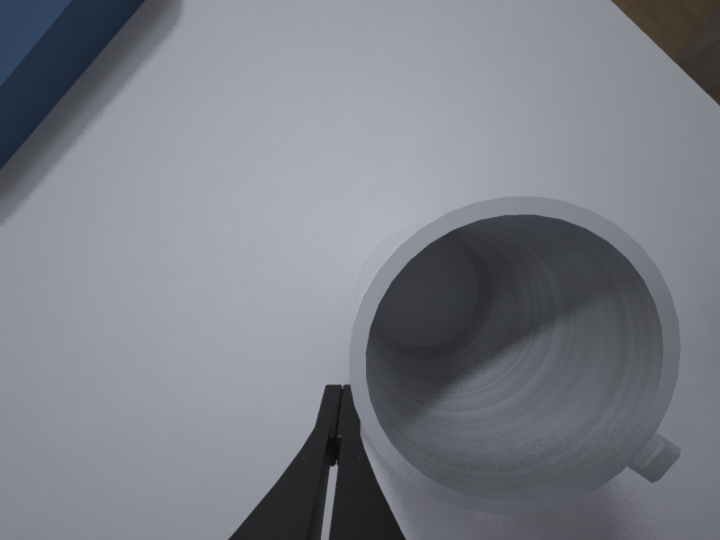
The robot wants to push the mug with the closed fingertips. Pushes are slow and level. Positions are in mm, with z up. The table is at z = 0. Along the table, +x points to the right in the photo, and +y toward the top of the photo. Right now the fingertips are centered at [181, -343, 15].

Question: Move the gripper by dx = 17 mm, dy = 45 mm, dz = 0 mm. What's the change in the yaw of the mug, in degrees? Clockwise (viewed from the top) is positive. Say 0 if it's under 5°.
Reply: 27

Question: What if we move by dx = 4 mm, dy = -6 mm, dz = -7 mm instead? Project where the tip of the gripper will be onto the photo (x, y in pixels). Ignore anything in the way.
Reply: [351, 399]

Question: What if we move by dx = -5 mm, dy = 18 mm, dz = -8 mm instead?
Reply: [334, 354]
